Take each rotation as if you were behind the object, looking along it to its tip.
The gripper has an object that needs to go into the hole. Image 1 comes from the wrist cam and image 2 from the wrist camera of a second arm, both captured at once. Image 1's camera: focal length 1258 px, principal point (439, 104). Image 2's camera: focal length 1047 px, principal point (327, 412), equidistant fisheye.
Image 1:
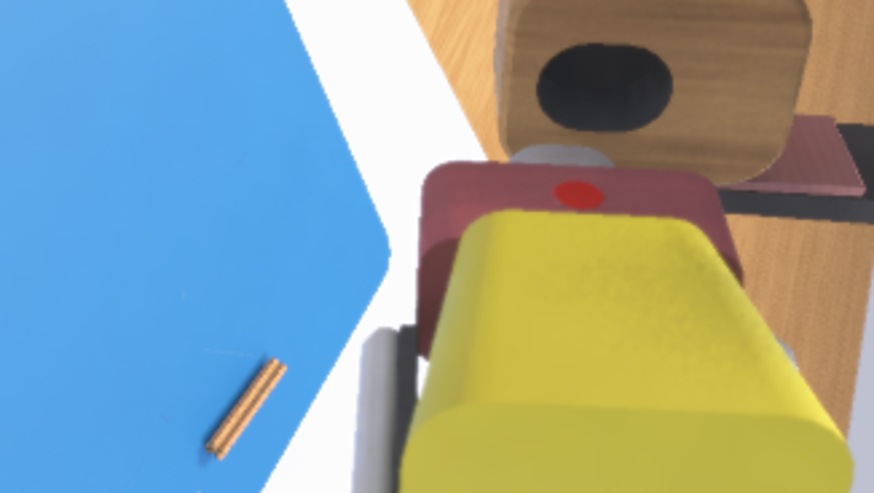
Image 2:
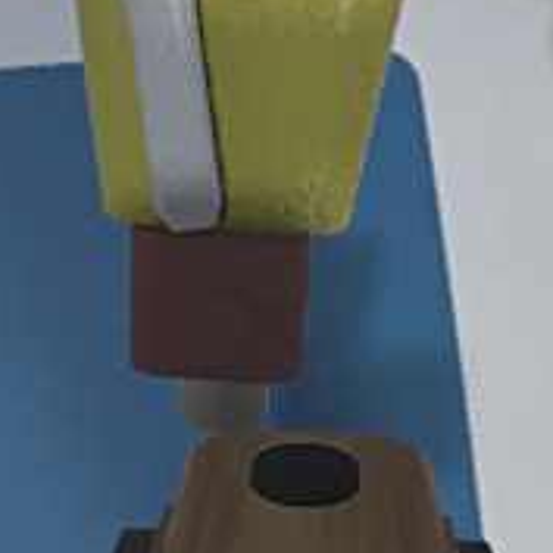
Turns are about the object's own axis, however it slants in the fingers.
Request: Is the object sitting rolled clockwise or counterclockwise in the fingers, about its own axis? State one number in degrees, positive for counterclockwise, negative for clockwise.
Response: -2.2
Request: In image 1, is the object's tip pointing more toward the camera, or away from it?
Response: Away
